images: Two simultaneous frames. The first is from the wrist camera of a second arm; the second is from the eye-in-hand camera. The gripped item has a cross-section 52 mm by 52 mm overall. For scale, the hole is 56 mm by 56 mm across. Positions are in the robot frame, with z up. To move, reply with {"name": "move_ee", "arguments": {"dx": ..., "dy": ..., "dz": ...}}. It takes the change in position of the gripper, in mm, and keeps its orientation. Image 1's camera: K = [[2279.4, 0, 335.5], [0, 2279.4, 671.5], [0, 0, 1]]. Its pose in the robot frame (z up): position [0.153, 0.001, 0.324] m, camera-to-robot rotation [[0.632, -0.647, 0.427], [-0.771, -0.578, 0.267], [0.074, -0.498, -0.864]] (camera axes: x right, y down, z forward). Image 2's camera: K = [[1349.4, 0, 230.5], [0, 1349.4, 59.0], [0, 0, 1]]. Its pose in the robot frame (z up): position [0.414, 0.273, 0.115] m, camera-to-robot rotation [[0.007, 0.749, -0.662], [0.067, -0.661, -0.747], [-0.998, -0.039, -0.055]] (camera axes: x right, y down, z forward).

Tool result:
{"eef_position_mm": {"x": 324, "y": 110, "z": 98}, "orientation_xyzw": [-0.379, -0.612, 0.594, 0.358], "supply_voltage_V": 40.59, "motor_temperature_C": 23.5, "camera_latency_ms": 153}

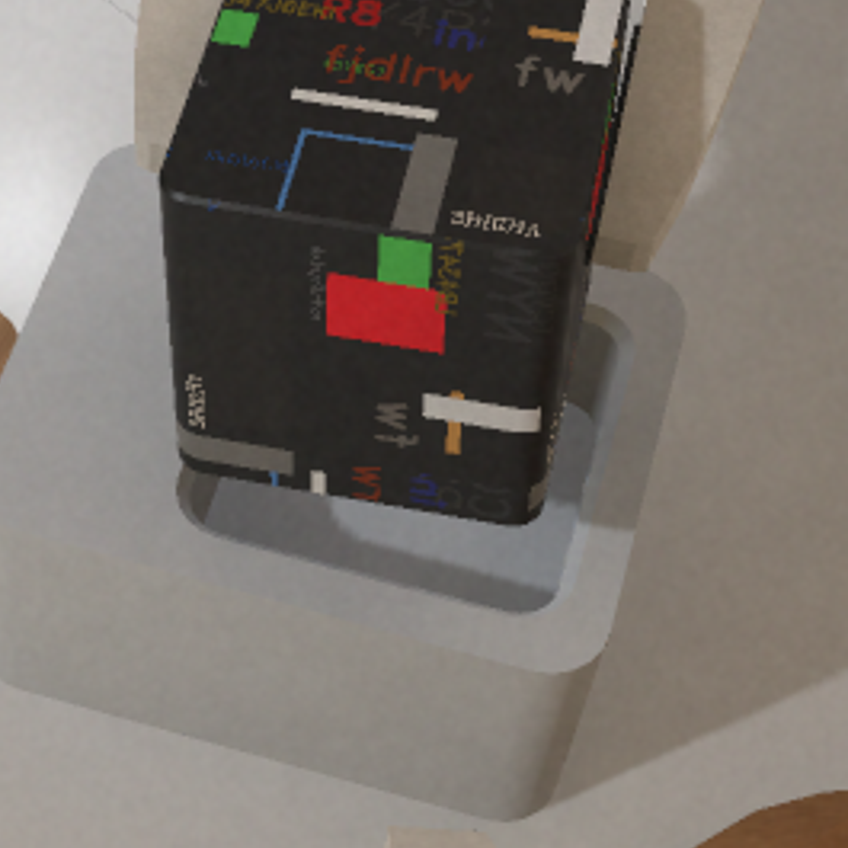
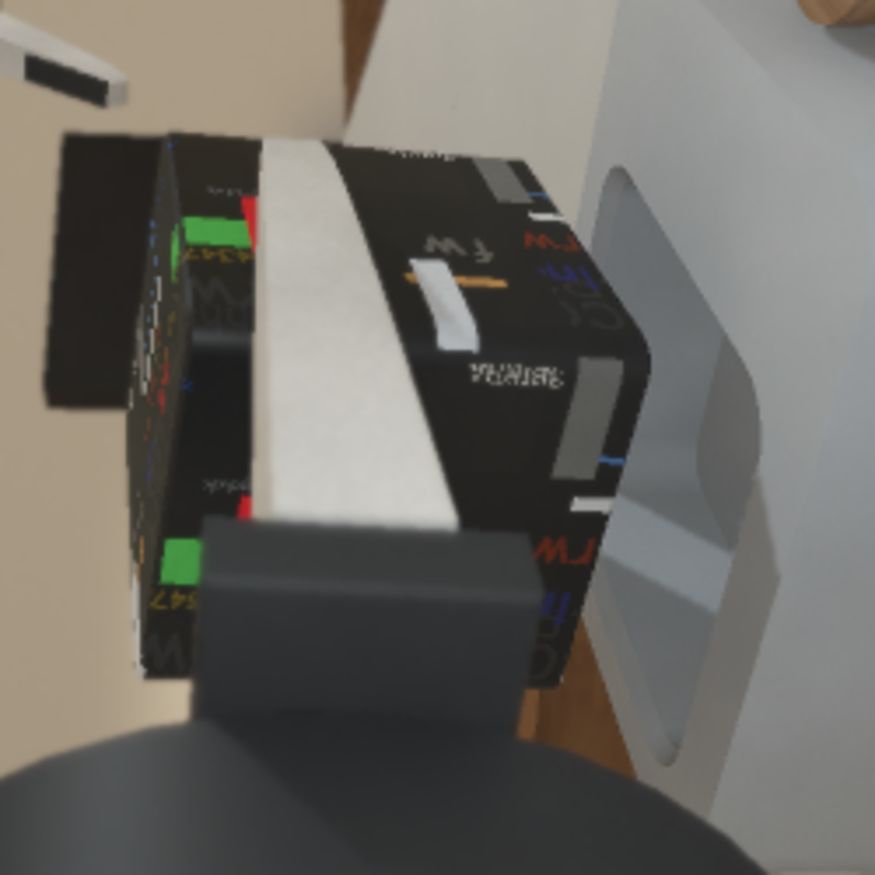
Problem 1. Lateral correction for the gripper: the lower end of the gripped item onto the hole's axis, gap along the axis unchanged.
{"name": "move_ee", "arguments": {"dx": 4, "dy": -3, "dz": 0}}
